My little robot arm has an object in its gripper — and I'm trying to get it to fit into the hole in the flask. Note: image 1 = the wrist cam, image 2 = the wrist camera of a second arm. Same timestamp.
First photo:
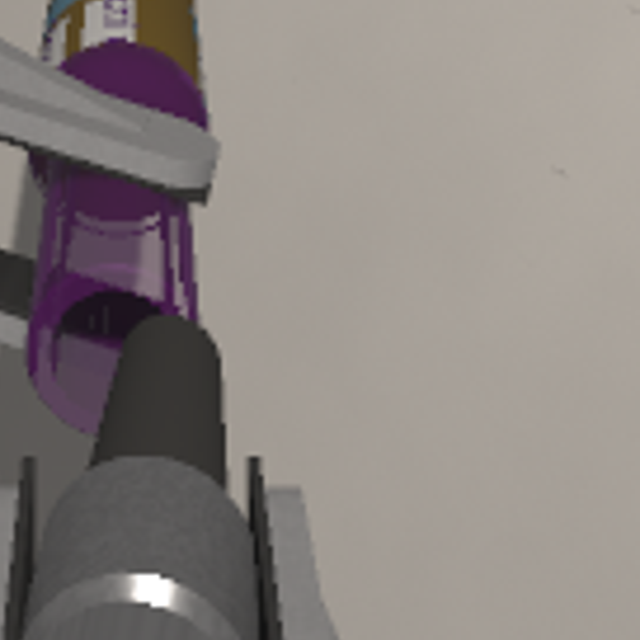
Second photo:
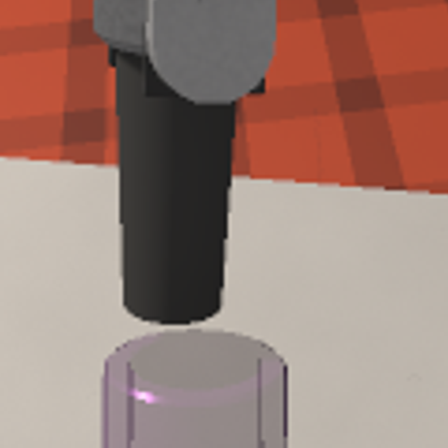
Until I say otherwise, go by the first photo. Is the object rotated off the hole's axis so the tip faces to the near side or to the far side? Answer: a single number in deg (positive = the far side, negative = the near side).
0
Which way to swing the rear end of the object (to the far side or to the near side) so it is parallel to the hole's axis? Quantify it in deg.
0 degrees
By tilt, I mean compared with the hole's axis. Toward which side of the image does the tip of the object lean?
Right
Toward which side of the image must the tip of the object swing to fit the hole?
Left
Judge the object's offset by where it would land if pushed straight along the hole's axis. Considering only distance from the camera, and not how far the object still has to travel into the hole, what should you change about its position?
Move it farther from the camera
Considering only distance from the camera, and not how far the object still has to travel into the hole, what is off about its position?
It is too close to the camera
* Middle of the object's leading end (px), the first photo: (170, 365)
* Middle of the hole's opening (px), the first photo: (113, 353)
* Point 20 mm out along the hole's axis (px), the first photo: (109, 504)
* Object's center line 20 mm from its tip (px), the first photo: (153, 521)
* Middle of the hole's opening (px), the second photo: (195, 361)
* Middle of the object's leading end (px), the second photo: (172, 302)
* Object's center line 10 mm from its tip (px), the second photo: (174, 189)
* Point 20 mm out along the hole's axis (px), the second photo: (195, 120)
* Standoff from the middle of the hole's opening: 3.3 mm
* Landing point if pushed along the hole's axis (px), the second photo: (172, 341)
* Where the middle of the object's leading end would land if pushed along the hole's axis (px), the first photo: (169, 343)
